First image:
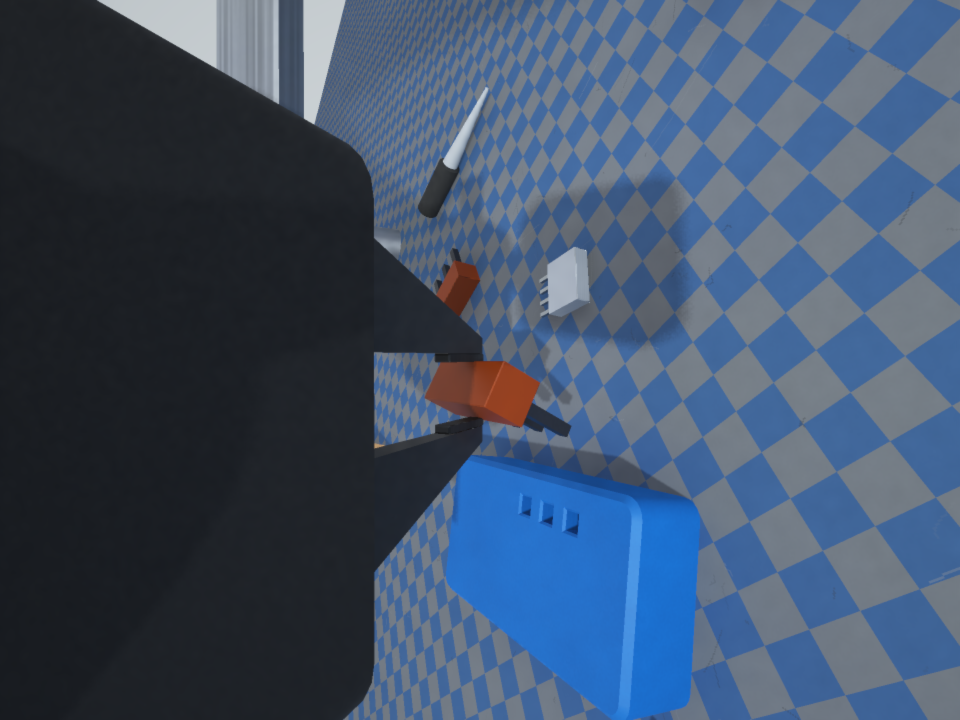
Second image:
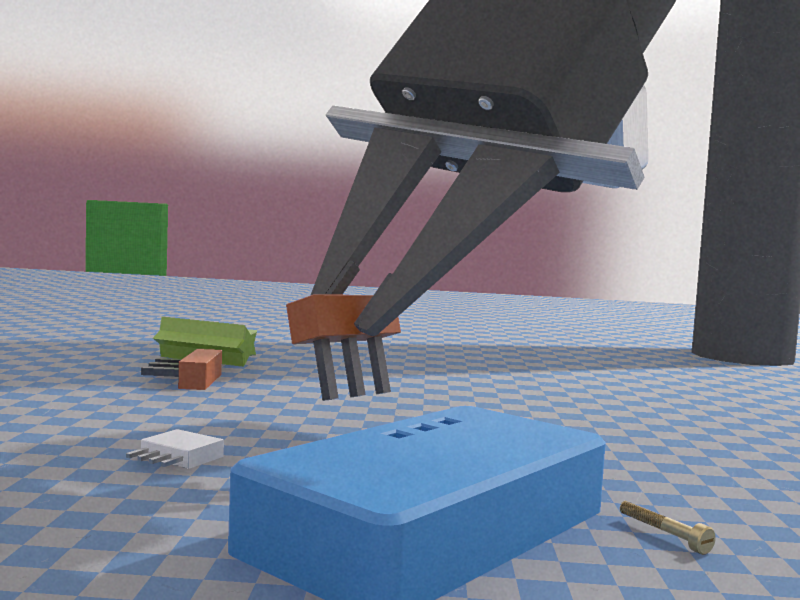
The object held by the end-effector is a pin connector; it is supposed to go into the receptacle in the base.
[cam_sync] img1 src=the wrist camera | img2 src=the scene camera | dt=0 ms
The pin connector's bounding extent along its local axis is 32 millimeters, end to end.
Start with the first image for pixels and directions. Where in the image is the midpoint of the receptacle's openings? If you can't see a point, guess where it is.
(546, 513)
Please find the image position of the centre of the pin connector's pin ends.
(540, 426)
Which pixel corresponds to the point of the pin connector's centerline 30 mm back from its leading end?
(465, 383)
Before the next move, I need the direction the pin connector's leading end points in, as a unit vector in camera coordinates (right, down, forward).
[0.77, 0.46, 0.44]
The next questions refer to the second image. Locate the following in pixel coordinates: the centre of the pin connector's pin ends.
(357, 396)
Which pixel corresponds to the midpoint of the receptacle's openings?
(423, 427)
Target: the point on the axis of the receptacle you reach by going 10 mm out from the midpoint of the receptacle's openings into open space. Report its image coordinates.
(424, 394)
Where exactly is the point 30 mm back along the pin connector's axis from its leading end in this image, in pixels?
(343, 304)
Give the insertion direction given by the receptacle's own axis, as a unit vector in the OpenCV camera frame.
[-0.05, 0.99, 0.10]
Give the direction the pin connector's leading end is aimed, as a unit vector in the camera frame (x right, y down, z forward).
[0.17, 0.97, -0.16]
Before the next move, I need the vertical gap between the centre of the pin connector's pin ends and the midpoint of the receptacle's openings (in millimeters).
4.7 mm
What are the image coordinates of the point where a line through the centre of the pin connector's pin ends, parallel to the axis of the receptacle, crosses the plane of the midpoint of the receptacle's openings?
(357, 410)
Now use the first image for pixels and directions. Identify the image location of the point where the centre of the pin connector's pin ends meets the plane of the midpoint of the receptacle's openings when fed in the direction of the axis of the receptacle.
(552, 427)
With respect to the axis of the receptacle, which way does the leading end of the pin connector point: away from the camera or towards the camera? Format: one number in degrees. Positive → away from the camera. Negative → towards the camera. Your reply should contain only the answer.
5
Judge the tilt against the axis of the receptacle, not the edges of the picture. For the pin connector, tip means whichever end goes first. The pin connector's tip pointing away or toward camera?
away
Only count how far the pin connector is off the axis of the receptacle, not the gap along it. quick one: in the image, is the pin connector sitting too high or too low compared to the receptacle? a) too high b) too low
a
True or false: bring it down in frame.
True
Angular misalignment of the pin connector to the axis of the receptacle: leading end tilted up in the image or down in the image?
down
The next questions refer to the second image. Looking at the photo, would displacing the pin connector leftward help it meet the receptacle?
No
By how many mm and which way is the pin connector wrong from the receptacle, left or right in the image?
20.6 mm left
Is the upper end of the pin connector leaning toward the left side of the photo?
Yes
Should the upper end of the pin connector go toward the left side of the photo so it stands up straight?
No
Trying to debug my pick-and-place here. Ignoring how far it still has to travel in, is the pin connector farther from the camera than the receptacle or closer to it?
Farther
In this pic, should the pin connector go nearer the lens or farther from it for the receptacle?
Nearer
